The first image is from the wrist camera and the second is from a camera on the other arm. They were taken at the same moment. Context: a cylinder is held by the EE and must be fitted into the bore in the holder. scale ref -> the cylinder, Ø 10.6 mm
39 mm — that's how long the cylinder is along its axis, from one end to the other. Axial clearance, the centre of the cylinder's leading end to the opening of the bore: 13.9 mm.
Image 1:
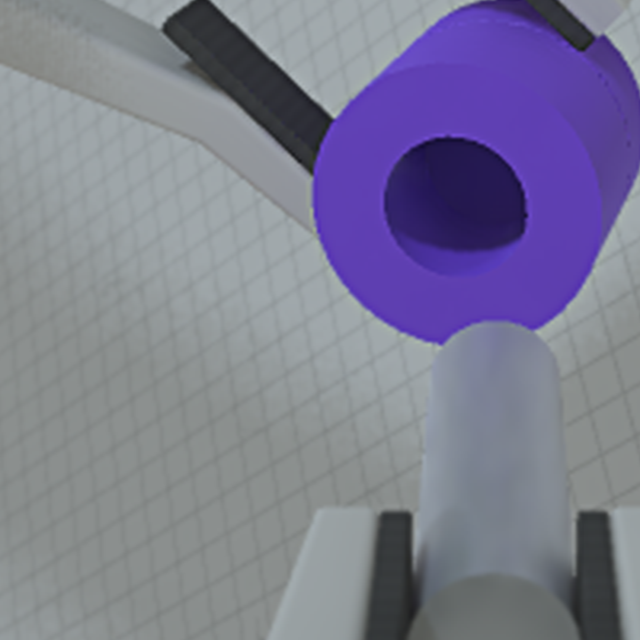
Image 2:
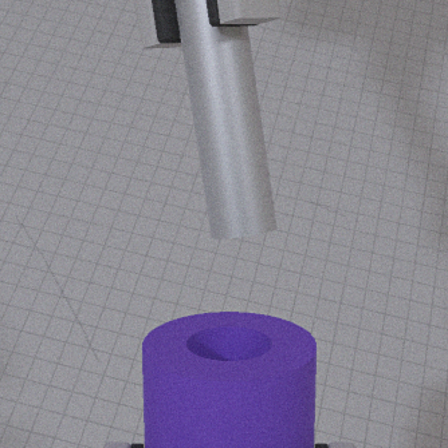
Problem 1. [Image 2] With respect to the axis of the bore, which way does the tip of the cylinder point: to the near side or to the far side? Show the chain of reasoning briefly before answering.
If it were straight, the cylinder would be seen about 75° from end-on
It's seen about 84° from end-on
Its back end leans 84 - 75 = 9° to the far side, so its tip points to the near side
Final answer: Near side

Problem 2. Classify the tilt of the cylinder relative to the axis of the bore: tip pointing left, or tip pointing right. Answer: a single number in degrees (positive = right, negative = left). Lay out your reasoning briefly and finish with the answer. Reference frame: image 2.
Tip at (244, 232)
30 mm back along its center line: (216, 44)
If it were straight, that would be at (245, 40)
The difference has a component of 29.4 px left
At about 6.53 px/mm, that's 29.4 / 6.53 = 4.5 mm
Its back end leans asin(4.5 / 30) = 9° that way, so its tip points right
Final answer: +9

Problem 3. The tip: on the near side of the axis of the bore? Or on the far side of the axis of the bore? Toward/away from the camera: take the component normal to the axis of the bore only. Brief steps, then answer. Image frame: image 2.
Image 2: tip at (244, 232), bore at (229, 343)
Image 1: tip at (495, 382), bore at (455, 207)
Let g be the gap along the axis, d the offset away from image 2's camera, and s the offset to the right in image 2
s ≈ 2.3 mm
In image 2 it looks 17.3 mm out along the axis: 0.92 g + 0.39 d = 17.3
In image 1 it looks 11.0 mm across the axis (right is positive): 0.99 d - 0.16 s = 11.0
Solving: g = 13.9 mm, d = 11.5 mm
Final answer: Far side
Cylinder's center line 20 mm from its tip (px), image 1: (494, 501)
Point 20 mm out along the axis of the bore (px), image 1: (392, 291)
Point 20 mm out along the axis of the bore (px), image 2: (229, 213)
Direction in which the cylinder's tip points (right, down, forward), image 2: [0.15, 0.99, 0.08]
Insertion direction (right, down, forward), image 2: [0.00, 0.97, 0.24]
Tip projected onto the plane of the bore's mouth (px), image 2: (243, 315)
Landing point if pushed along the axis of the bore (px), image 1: (530, 317)
